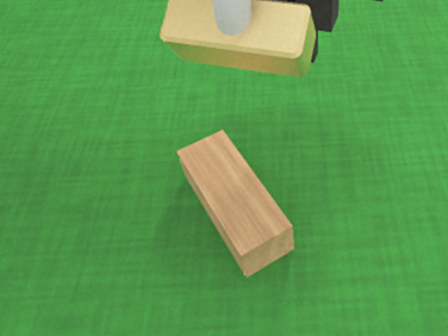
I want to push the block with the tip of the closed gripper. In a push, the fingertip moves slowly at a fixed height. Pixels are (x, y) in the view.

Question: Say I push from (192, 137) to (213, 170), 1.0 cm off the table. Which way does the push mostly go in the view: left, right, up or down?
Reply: down

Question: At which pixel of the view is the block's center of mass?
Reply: (233, 198)

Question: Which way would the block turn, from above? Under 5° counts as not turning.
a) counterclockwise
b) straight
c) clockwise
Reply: b
